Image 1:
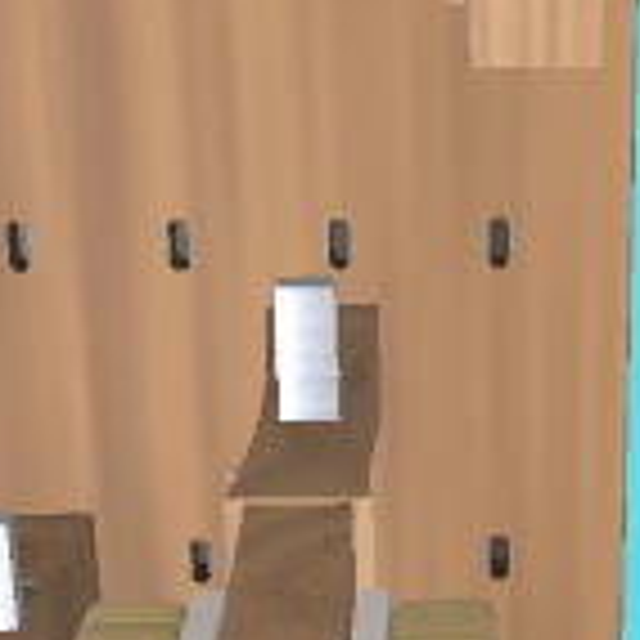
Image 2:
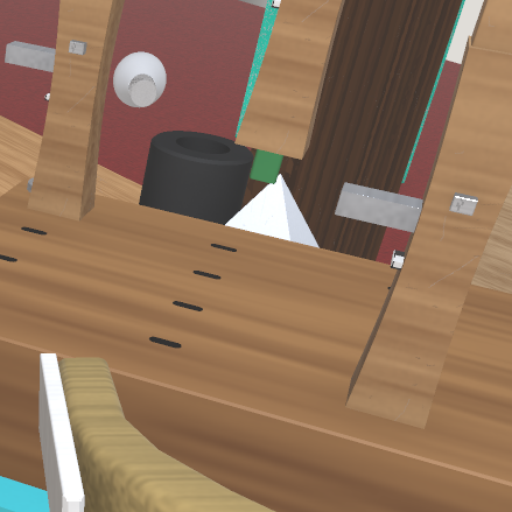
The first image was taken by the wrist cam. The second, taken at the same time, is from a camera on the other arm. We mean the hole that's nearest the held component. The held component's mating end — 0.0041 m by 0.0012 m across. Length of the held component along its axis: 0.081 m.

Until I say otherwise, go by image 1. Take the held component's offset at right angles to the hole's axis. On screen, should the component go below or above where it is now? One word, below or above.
above
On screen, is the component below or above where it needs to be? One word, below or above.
below
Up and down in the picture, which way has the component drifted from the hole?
Down
